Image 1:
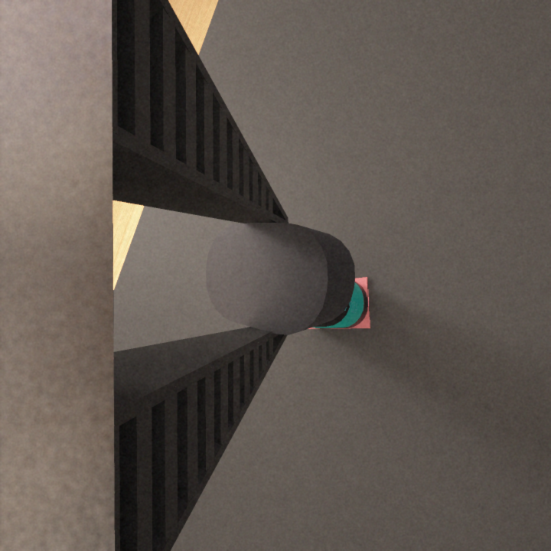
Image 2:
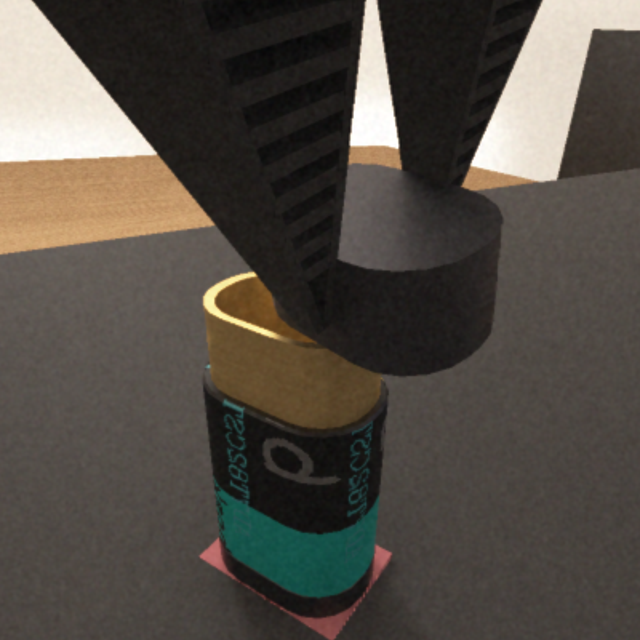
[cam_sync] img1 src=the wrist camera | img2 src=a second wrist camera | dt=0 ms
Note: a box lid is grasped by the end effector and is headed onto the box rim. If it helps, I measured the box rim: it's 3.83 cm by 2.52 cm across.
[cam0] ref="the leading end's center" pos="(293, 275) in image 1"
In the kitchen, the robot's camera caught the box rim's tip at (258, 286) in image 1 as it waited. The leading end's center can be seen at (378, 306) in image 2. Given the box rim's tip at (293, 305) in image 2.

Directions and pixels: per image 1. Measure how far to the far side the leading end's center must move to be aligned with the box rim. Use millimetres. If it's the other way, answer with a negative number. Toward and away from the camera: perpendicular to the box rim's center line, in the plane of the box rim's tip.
+17.2
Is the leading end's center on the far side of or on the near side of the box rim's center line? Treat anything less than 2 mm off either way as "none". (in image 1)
Near side
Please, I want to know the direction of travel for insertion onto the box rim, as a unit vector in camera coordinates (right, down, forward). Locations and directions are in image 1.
[0.56, 0.18, 0.81]
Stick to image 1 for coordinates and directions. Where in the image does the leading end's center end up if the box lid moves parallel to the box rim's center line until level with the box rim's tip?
(300, 277)
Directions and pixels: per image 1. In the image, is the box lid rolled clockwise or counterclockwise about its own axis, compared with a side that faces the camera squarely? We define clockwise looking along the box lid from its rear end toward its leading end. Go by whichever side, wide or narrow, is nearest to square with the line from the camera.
Clockwise
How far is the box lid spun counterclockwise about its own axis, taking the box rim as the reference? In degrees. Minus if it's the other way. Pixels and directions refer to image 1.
-13
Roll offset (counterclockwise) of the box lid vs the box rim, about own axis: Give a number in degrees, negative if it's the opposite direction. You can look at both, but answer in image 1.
-13
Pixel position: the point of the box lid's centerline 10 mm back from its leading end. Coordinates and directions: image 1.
(276, 275)
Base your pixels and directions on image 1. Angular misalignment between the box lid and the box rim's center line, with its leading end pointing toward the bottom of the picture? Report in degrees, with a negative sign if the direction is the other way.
-11
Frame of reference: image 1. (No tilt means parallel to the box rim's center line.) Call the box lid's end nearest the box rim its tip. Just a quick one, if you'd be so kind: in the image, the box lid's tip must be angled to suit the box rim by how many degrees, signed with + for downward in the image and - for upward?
+11°
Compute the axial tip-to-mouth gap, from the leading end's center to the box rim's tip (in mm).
4.9 mm
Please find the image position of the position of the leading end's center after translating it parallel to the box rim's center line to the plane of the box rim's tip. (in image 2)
(376, 329)
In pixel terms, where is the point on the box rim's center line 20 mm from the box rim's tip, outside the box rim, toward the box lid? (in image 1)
(221, 277)
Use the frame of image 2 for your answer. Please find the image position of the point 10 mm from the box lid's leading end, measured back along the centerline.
(375, 259)
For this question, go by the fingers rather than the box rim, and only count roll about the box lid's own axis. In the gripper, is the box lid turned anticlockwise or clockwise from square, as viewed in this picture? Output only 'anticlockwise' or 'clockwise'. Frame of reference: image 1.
clockwise
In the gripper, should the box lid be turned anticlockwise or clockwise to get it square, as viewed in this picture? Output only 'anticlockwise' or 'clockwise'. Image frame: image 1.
anticlockwise
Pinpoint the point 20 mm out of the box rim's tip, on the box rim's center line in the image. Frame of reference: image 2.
(292, 208)
